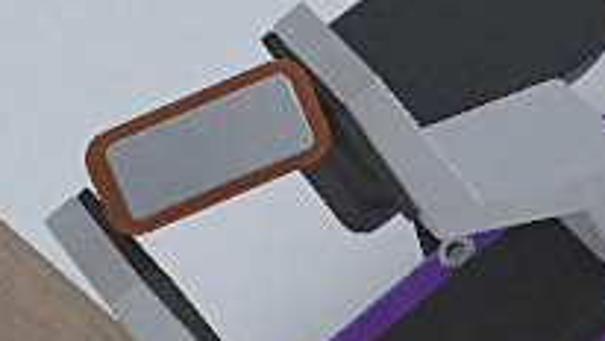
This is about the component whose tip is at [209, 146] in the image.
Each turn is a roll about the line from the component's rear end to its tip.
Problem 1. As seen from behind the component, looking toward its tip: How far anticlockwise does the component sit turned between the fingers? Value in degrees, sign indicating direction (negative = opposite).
17

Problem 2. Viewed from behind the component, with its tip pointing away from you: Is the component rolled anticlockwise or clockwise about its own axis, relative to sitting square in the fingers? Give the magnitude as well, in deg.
anticlockwise, 17 degrees

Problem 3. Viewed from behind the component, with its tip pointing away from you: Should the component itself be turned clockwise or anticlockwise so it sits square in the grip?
clockwise
